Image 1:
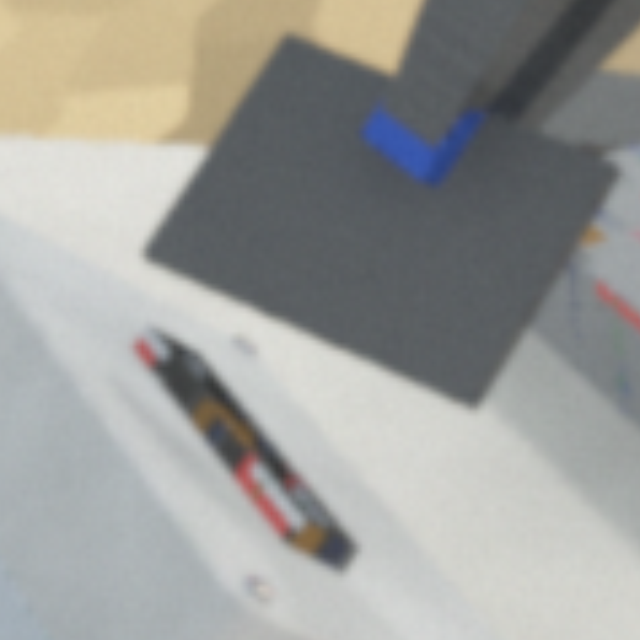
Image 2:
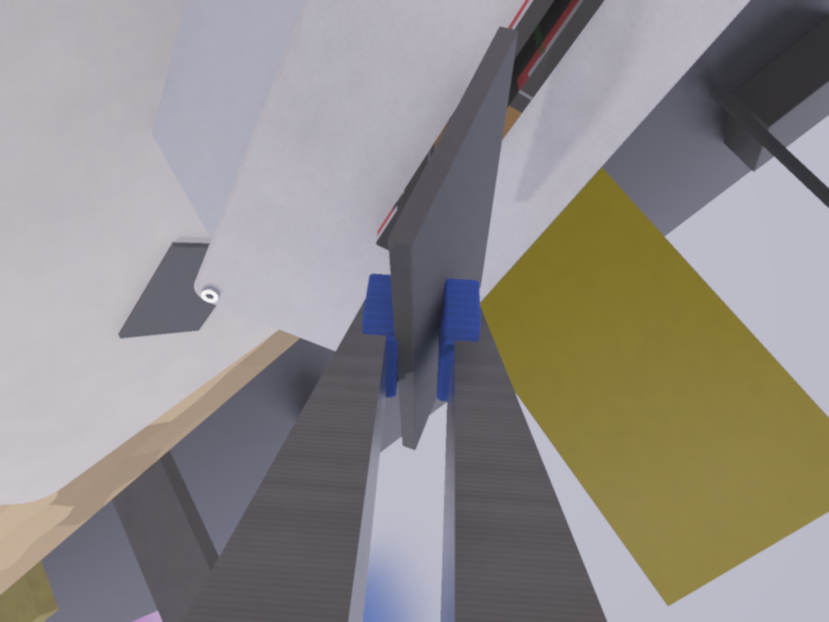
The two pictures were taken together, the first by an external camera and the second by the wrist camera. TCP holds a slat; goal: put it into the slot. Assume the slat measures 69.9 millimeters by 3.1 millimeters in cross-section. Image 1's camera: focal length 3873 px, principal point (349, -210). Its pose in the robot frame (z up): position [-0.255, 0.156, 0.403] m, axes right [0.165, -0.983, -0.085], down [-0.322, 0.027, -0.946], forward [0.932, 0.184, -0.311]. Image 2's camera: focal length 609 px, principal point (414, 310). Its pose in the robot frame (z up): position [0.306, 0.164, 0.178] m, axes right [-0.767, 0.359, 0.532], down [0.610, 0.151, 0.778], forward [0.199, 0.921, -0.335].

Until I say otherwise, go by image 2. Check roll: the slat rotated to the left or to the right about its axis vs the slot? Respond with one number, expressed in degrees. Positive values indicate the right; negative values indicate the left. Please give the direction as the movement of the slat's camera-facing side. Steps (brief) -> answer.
Across its leading end, its midline runs from (481, 183) to (495, 187)
Matched to the slot, that would run from (482, 181) to (494, 189)
So it's rolled about 26° to the left
So: -26

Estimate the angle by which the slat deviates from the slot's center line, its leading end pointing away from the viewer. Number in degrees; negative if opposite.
-10

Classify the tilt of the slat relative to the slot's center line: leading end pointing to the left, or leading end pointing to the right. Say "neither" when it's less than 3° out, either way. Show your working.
Leading end at (488, 185)
30 mm back along its center line: (439, 298)
If it were straight, that would be at (493, 283)
The difference has a component of 56.1 px to the left
At about 5.68 px/mm, that's 56.1 / 5.68 = 9.9 mm
Its tail end leans asin(9.9 / 30) = 19° that way, so its leading end points to the right
So: right
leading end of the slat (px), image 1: (302, 331)
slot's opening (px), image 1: (248, 430)
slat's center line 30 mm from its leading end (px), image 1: (398, 180)
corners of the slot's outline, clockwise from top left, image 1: (167, 338), (189, 350), (337, 531), (313, 519)
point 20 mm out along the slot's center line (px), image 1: (314, 328)
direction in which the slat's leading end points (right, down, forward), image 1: [-0.52, 0.78, -0.34]
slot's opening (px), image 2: (473, 139)
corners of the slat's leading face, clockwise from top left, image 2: (499, 25), (518, 29), (481, 285), (469, 281)
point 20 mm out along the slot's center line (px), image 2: (474, 188)
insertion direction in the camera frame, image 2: [0.06, -0.71, 0.71]
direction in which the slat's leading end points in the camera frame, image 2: [0.36, -0.79, 0.50]
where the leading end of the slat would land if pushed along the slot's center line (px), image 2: (485, 139)
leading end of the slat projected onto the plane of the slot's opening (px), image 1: (239, 427)

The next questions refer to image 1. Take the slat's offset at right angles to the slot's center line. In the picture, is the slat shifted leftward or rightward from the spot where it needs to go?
It's shifted leftward.

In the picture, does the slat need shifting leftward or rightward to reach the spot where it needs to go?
It needs shifting rightward.
